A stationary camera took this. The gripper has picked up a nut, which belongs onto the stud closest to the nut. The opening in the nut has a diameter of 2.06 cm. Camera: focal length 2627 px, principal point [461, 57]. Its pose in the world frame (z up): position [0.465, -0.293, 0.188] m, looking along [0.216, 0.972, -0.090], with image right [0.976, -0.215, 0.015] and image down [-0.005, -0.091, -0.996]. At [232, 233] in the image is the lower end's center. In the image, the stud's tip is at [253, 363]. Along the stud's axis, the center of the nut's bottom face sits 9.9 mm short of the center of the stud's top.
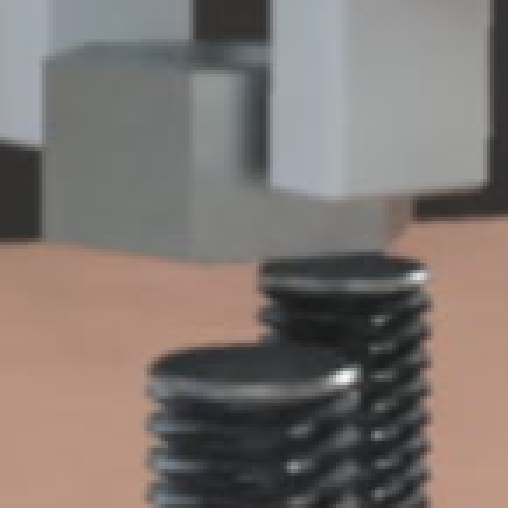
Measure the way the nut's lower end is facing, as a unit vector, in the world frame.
[0.00, 0.00, -1.00]

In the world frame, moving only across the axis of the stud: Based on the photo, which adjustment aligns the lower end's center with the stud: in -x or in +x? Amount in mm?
+x, 0.3 mm

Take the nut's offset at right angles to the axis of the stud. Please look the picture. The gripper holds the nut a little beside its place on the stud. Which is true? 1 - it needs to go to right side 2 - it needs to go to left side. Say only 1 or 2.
1

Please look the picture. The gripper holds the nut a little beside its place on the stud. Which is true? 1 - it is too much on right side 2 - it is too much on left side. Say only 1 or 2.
2

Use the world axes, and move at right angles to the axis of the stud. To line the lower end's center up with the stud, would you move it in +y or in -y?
-y

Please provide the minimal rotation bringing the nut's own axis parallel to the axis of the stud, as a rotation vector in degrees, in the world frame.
[0, 0, 0]

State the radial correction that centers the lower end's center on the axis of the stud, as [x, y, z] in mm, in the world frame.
[0.3, -12.8, 0.0]

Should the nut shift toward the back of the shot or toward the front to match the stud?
Toward the front

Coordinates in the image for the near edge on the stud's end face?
[254, 384]

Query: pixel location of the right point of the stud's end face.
[354, 363]

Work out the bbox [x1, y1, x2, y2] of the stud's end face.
[153, 343, 354, 384]

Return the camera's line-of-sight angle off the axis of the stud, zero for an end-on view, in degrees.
78°

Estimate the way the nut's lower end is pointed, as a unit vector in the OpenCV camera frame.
[-0.01, 1.00, 0.09]

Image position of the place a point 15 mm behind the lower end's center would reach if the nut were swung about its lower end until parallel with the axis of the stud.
[234, 75]

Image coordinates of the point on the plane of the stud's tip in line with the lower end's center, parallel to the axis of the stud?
[232, 335]
